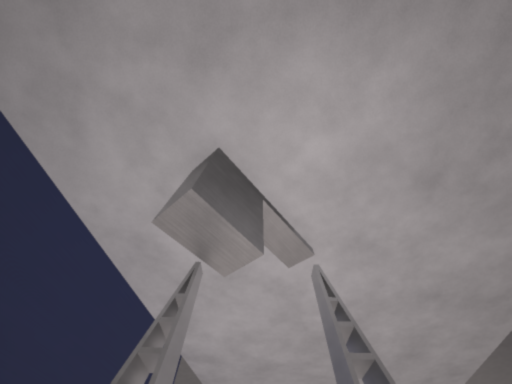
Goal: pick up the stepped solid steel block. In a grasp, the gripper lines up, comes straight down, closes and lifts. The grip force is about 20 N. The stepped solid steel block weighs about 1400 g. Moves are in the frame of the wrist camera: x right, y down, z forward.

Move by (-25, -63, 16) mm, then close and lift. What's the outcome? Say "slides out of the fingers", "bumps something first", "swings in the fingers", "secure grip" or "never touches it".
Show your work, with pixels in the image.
Open fingertips: (173, 171) and (271, 173)
Their height above the table: 30 mm
Way in: clear.
The fingers overlap it by 45 mm from their tips.
They meet a corner or a slope.
That's too steep for friction to hold.
Answer: slides out of the fingers

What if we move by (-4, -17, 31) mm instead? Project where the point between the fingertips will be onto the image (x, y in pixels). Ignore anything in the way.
(252, 232)

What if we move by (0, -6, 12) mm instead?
(256, 253)

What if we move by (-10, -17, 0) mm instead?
(241, 243)

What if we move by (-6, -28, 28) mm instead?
(249, 219)

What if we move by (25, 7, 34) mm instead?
(286, 260)

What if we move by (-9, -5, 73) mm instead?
(247, 235)

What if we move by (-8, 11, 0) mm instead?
(243, 286)

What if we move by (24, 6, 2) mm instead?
(294, 276)
